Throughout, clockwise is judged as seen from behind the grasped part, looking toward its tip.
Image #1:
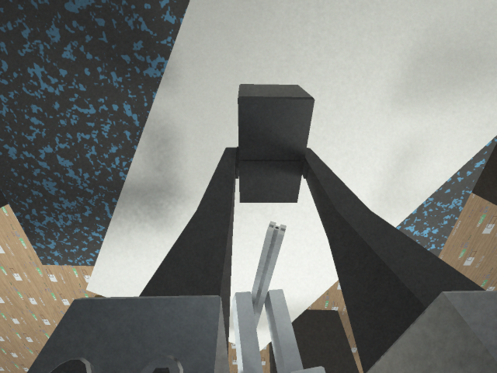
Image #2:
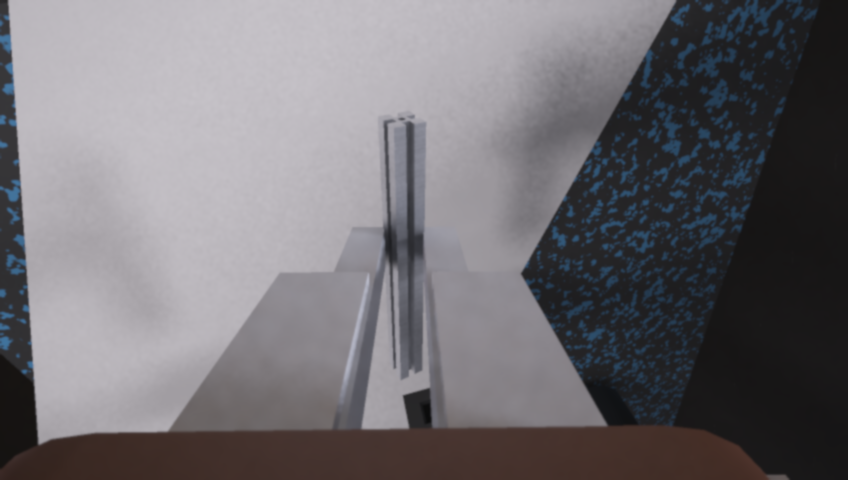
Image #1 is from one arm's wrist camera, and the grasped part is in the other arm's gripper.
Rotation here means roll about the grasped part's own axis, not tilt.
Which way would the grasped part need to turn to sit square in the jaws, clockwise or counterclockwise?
clockwise

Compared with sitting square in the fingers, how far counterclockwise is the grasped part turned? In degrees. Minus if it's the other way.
29

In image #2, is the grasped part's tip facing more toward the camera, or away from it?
away
